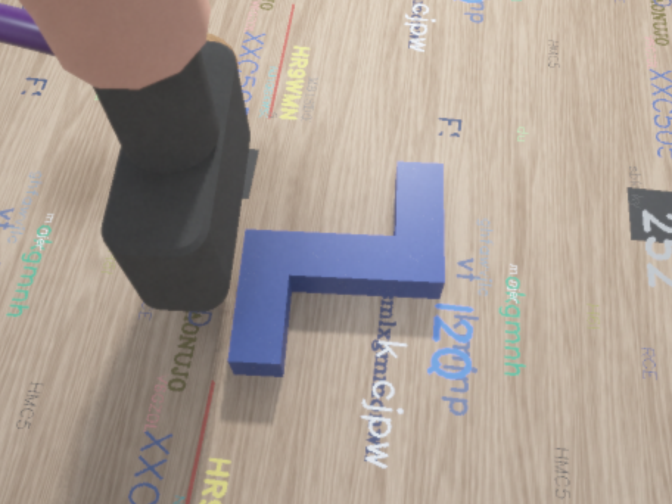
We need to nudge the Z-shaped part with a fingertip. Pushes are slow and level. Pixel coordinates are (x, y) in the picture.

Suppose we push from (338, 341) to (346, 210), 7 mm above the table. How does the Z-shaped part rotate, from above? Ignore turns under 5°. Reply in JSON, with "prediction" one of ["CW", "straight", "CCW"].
{"prediction": "straight"}
